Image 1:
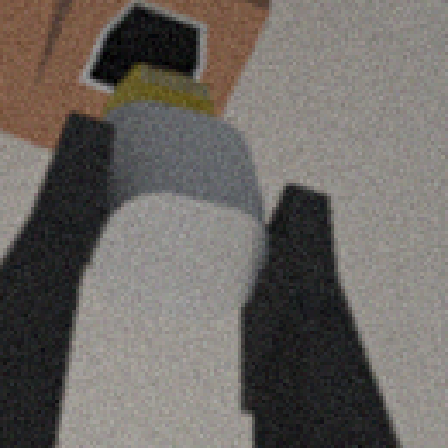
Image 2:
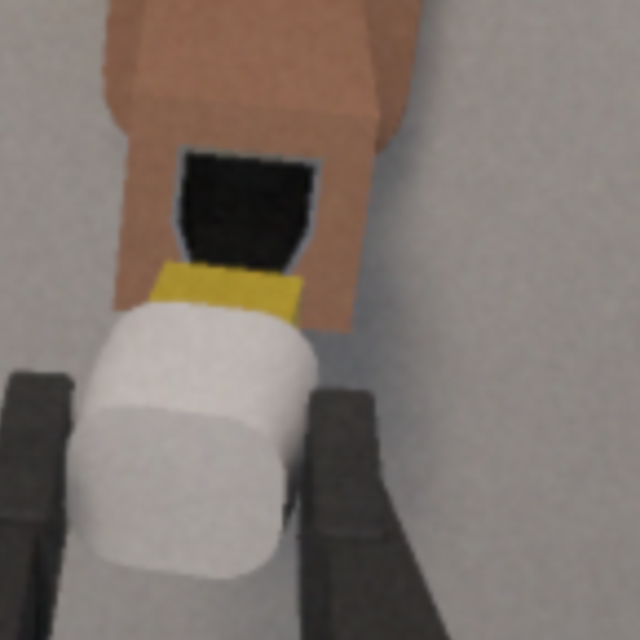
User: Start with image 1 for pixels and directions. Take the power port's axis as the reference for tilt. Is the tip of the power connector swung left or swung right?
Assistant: It's swung left.
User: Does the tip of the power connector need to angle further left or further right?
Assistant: Further right
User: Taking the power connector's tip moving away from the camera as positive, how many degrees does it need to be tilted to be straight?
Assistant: 2°
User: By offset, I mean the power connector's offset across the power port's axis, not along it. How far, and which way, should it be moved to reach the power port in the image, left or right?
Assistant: 1.4 mm left
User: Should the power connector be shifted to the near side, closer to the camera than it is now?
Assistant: No
